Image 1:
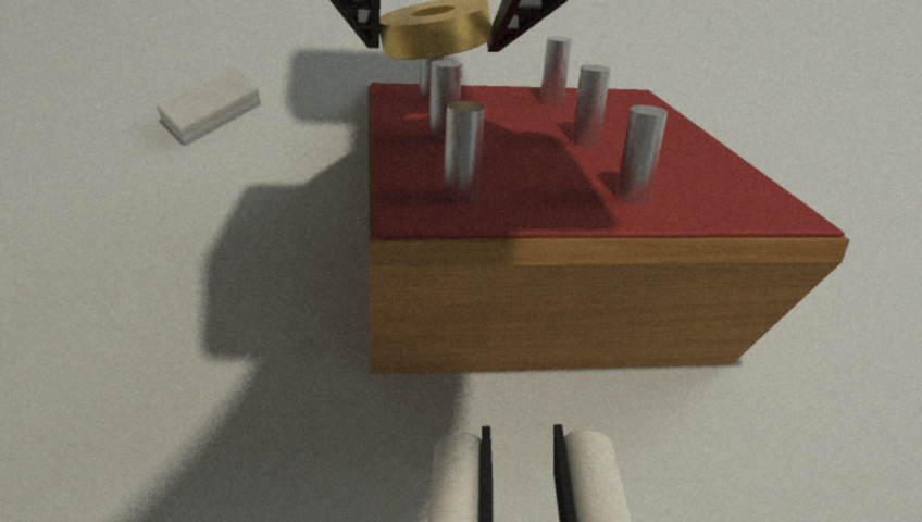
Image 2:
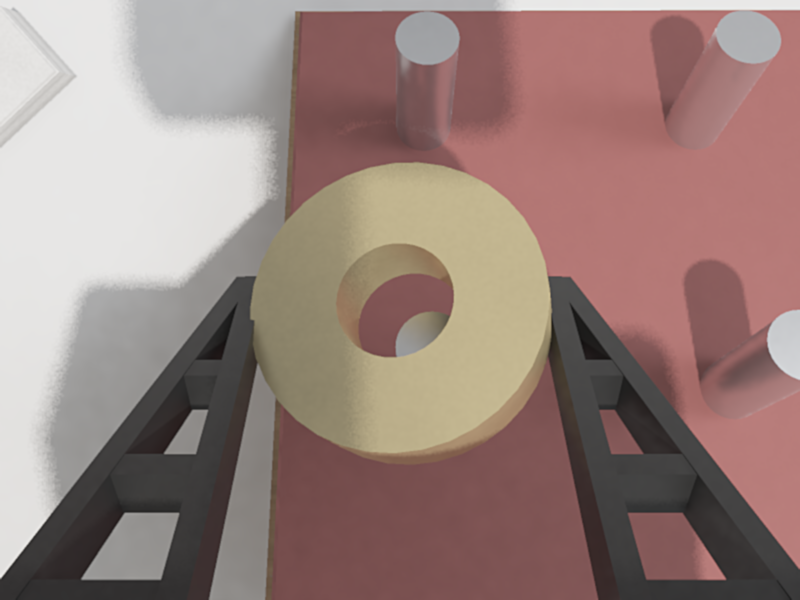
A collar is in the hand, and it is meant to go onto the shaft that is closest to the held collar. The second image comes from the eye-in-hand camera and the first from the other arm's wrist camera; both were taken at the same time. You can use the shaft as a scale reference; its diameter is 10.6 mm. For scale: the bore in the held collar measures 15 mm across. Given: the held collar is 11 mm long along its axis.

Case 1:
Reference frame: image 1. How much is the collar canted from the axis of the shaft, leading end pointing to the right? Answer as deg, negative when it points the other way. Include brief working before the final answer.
Leading end at (438, 44)
10 mm back along its center line: (433, 13)
If it were straight, that would be at (439, 13)
The difference has a component of 5.9 px to the left
At about 2.98 px/mm, that's 5.9 / 2.98 = 2.0 mm
Its back end leans asin(2.0 / 10) = 12° that way, so its leading end points to the right
Answer: 12
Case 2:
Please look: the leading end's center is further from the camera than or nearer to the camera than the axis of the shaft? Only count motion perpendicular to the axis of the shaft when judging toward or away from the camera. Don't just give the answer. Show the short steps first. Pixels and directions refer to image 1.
Image 1: leading end at (438, 44), shaft at (446, 63)
Image 2: leading end at (411, 324), shaft at (432, 346)
Let g be the gap along the axis, d the offset away from image 1's camera, and s the offset to the right in image 1
s ≈ -3.2 mm
In image 1 it looks 6.3 mm out along the axis: 0.98 g + 0.21 d = 6.3
In image 2 it looks 2.6 mm out along the axis: 0.28 g + 0.96 d + 0.03 s = 2.6
Solving: g = 6.2 mm, d = 1.0 mm
Answer: Further
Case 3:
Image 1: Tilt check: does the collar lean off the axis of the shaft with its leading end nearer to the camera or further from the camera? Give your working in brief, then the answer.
If it were straight, the collar would be seen about 79° from end-on
It's seen about 78° from end-on
Its back end leans 79 - 78 = 1° nearer to the camera, so its leading end points further from the camera
Answer: Further
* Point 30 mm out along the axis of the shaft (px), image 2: (442, 268)
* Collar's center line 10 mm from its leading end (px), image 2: (395, 301)
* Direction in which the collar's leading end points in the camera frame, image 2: [0.20, 0.32, 0.93]
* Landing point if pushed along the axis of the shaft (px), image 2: (410, 337)
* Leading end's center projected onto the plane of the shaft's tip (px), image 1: (437, 62)
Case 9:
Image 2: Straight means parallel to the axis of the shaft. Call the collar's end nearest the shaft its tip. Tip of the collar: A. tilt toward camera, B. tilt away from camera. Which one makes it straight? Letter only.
A
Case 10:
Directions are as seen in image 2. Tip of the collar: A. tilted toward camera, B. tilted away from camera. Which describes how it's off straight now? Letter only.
B
